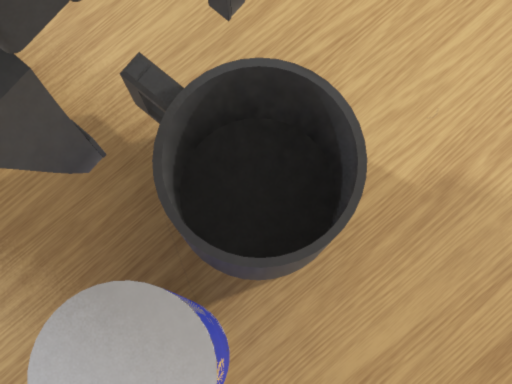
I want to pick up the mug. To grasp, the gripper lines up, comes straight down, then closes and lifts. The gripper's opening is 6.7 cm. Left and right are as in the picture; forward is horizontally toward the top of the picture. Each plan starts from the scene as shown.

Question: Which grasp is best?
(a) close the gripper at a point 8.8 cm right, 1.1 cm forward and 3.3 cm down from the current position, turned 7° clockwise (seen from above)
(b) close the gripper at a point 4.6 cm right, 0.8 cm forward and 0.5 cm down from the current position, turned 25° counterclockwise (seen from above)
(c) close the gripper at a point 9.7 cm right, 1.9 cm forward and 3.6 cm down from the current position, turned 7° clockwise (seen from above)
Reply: (a)
